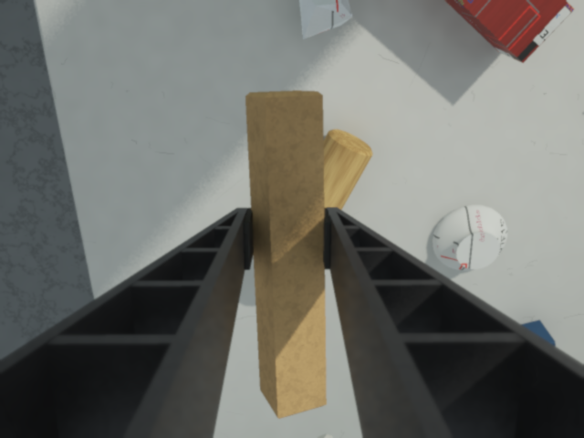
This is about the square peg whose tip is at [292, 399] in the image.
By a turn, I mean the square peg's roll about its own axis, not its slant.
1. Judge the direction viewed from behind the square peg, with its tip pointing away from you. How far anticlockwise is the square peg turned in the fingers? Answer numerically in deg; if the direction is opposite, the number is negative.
22
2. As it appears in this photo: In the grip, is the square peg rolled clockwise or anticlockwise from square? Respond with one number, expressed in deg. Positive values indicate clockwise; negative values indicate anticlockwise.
-22
